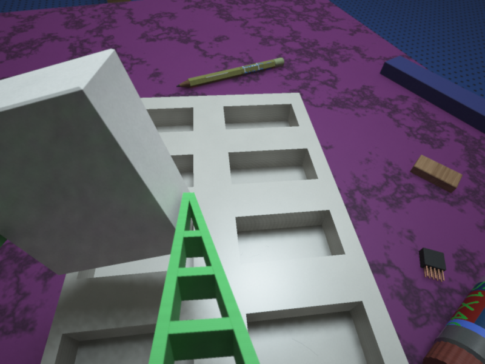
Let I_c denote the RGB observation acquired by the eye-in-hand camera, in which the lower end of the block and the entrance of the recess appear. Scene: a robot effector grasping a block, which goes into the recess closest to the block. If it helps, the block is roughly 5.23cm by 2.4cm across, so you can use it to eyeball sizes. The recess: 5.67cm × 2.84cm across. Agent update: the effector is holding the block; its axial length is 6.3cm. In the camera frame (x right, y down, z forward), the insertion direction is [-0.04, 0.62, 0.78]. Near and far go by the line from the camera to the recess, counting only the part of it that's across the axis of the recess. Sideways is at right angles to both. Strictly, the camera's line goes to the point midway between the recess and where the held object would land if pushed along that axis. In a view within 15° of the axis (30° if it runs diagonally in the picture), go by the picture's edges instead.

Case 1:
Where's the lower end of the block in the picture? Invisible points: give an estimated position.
(130, 237)

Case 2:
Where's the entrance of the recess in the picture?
(139, 247)

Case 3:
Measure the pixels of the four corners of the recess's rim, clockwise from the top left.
(89, 227), (193, 220), (193, 268), (76, 279)

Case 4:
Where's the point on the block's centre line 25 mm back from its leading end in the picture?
(93, 195)

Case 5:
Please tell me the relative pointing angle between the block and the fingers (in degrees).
79°

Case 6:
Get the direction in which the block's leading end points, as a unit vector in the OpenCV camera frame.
[0.23, 0.70, 0.68]

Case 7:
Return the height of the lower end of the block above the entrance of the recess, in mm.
36.6 mm

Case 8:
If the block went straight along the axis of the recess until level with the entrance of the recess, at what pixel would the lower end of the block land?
(150, 271)

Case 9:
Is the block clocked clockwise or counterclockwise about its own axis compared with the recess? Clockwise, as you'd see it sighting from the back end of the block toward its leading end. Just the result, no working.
Clockwise

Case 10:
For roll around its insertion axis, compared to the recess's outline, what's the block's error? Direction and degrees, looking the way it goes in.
Clockwise 2°

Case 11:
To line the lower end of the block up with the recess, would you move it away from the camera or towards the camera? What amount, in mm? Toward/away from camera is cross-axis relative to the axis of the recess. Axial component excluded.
Away, 15.4 mm

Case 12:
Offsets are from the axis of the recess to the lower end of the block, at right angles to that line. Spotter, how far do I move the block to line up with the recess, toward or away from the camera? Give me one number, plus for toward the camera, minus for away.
-15.4 mm

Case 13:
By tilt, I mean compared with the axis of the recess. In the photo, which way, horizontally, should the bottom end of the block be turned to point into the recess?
Left

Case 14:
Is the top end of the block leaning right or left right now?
Left

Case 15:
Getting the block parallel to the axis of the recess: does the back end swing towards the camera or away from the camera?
Towards
